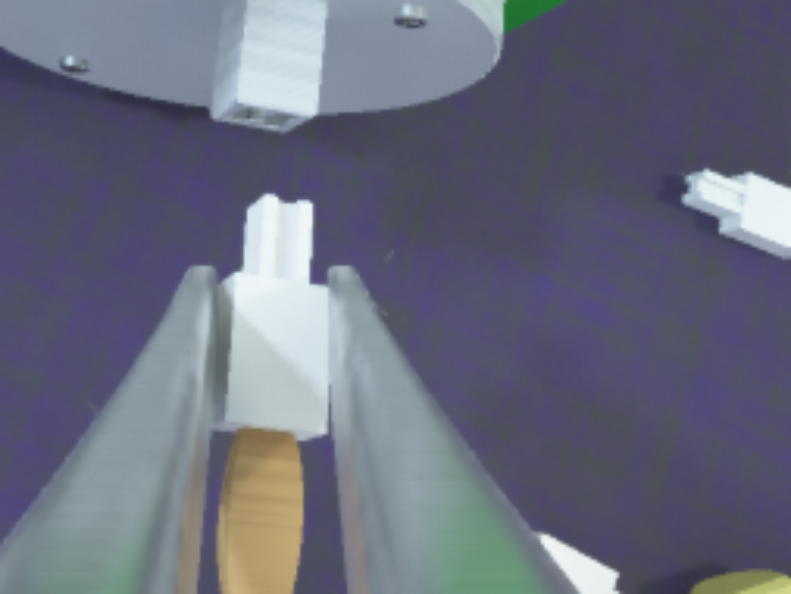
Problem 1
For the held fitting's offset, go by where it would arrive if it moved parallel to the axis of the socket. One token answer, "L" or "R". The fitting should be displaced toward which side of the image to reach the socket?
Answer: L

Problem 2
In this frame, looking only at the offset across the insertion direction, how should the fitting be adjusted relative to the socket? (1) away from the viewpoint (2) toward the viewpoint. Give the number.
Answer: 1

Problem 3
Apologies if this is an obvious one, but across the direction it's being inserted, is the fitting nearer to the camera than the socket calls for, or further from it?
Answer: nearer

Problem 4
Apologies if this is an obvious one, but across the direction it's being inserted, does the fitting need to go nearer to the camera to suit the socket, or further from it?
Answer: further

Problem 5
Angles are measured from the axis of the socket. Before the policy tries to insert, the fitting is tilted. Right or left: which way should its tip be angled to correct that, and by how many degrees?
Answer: Right, 2 degrees

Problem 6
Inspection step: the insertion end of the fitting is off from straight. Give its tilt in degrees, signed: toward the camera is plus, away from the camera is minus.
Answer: -8°

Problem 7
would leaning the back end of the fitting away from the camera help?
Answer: yes

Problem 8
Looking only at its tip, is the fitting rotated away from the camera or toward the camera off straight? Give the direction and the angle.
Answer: Away from the camera, 8°
